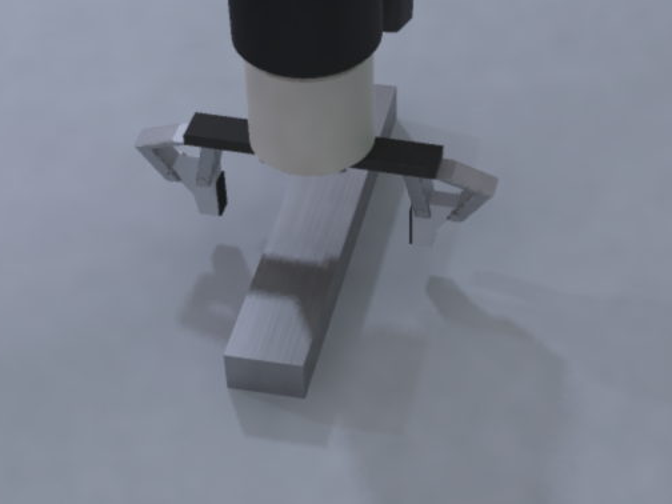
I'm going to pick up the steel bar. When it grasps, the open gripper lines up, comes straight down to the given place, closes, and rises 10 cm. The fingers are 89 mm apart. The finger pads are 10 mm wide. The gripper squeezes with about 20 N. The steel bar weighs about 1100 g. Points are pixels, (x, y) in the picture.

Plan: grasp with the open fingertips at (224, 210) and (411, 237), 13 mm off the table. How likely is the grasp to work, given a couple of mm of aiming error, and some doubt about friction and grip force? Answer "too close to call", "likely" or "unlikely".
likely
